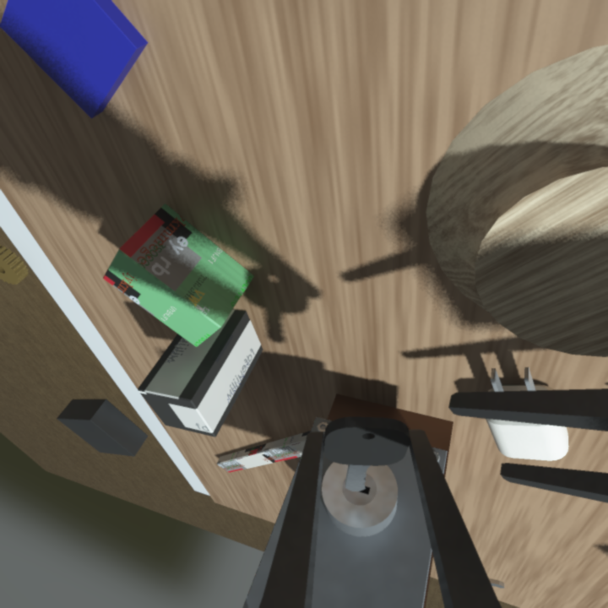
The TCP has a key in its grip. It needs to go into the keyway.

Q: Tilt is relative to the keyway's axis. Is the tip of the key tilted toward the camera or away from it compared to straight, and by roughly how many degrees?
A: Away from the camera, 2°
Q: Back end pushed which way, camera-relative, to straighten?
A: Away from the camera.
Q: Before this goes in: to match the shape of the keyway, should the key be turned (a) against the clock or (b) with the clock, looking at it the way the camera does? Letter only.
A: b
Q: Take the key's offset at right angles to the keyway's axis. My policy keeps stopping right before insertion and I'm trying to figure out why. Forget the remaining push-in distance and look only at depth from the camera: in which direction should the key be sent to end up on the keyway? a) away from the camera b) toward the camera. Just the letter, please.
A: a
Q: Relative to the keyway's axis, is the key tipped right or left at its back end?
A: right
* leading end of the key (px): [355, 488]
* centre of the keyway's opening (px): [359, 488]
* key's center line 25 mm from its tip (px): [361, 459]
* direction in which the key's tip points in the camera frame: [0.00, 0.69, 0.73]
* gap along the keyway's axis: 11.1 mm
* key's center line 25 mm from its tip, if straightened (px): [352, 457]
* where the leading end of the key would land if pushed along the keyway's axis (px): [356, 499]
